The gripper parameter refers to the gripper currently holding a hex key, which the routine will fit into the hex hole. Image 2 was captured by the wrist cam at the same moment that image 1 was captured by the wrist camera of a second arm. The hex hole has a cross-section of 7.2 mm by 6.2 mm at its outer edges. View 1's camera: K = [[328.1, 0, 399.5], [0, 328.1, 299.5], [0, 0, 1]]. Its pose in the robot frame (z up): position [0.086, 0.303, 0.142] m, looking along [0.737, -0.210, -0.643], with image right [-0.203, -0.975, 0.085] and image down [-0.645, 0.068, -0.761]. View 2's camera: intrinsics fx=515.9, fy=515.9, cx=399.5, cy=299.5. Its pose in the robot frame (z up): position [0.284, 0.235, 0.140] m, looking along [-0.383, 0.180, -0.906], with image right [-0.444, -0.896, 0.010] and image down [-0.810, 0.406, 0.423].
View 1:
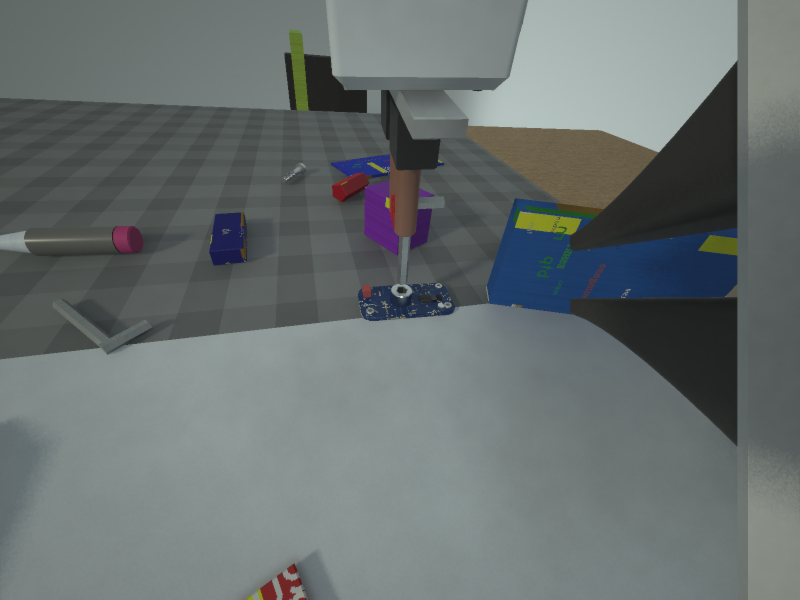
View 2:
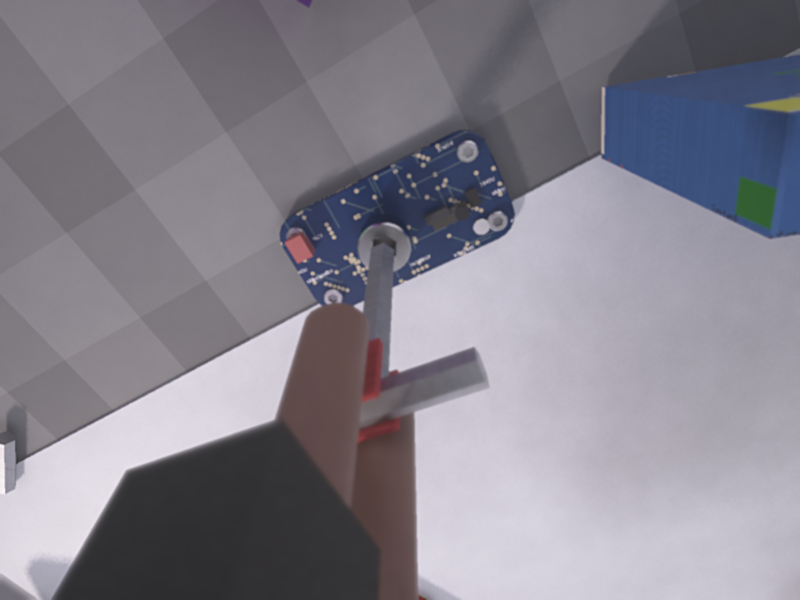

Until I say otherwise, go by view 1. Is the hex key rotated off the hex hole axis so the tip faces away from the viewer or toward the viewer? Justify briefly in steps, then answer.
If it were straight, the hex key would be seen about 53° from end-on
It's seen about 47° from end-on
Its back end leans 53 - 47 = 6° toward the viewer, so its tip points away from the viewer
Final answer: Away

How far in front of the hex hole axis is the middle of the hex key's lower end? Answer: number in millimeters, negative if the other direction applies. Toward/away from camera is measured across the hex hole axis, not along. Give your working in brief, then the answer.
View 1: tip at (402, 282), hex hole at (401, 290)
View 2: tip at (382, 254), hex hole at (384, 249)
Let g be the gap along the axis, d the offset away from view 1's camera, and s the offset to the right in view 1
s ≈ -0.3 mm
In view 1 it looks 5.0 mm out along the axis: 0.79 g + 0.62 d = 5.0
In view 2 it looks 1.3 mm out along the axis: 0.33 g - 0.92 d - 0.23 s = 1.3
Solving: g = 5.8 mm, d = 0.7 mm
Final answer: -0.7
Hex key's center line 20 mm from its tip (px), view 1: (403, 257)
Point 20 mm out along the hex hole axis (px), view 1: (404, 264)
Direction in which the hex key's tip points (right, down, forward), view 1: [-0.04, 0.70, 0.72]
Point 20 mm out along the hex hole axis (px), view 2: (382, 278)
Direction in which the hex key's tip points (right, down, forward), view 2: [0.01, -0.52, 0.86]
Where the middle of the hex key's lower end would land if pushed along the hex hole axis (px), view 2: (382, 246)
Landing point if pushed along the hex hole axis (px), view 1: (401, 289)
